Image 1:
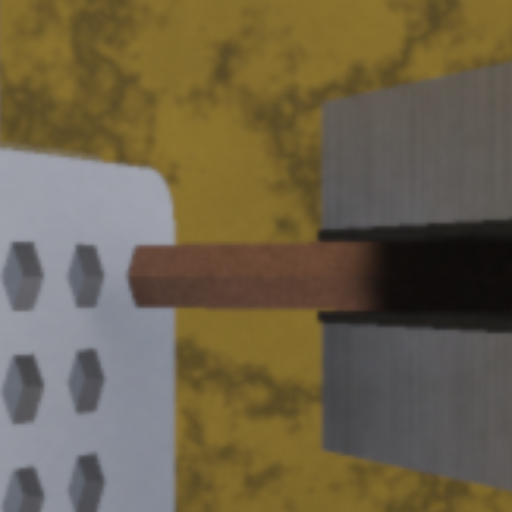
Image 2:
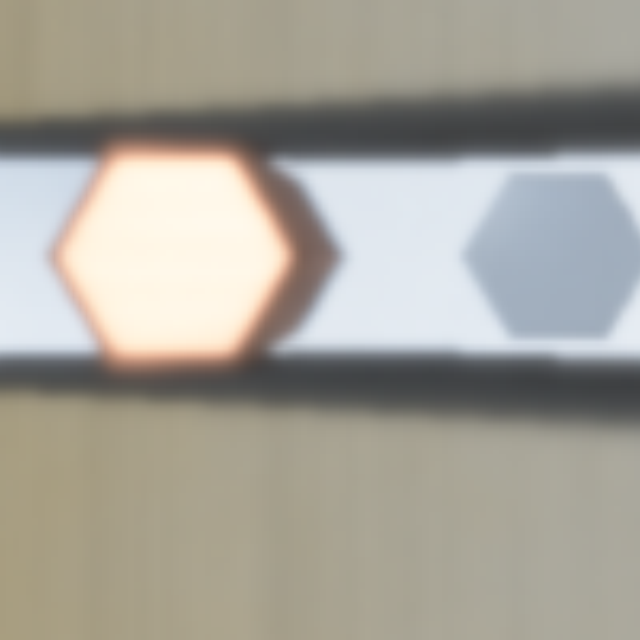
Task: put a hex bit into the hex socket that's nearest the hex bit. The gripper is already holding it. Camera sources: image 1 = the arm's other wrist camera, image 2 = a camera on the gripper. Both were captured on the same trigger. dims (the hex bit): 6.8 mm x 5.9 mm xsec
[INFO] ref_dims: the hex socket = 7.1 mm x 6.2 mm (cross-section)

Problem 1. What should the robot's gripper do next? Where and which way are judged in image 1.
It's lined up and straight, so push it straight in.
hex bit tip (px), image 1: x=141, y=276
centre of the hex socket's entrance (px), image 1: x=86, y=276
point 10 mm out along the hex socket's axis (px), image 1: x=178, y=275
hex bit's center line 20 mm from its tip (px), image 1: x=341, y=276
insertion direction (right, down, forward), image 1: [-0.87, 0.00, 0.49]
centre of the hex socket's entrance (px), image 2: x=254, y=256
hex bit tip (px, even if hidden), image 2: x=247, y=256
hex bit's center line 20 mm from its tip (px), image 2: x=220, y=256
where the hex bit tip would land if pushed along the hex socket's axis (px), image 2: x=254, y=255
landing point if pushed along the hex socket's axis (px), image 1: x=86, y=276
